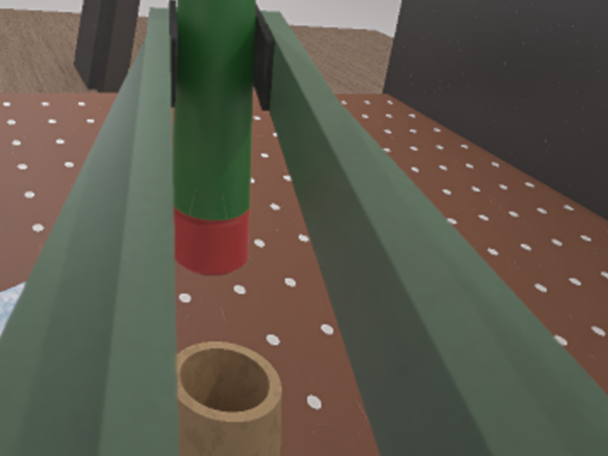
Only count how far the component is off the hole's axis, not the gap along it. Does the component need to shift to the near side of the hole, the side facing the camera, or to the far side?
far

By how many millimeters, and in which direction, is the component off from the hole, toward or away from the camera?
2 mm toward the camera

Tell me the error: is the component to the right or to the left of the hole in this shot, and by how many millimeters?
To the left, 3 millimeters

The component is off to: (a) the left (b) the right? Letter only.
a

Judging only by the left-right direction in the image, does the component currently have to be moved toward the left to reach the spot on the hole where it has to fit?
No

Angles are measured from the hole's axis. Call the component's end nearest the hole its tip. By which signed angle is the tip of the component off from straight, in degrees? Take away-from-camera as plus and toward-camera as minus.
+5°

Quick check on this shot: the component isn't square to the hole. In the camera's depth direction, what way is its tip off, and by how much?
Away from the camera, 5°
